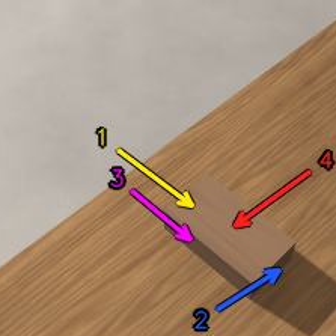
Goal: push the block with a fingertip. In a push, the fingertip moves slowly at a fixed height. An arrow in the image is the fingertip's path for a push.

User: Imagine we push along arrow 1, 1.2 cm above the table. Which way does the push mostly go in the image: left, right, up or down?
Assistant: right

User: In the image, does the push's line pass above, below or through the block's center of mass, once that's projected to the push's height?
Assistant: Through it

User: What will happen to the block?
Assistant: It slides along with almost no turn.
